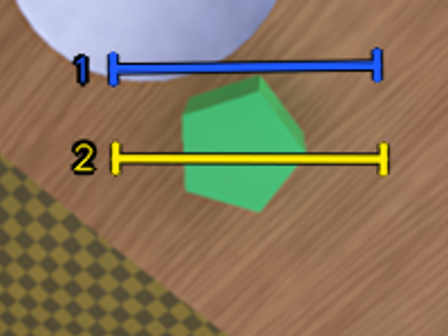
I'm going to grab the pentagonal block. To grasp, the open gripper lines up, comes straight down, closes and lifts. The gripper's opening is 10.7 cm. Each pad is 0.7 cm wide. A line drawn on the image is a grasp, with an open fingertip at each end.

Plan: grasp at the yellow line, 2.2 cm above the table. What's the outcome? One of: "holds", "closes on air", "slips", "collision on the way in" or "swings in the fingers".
holds
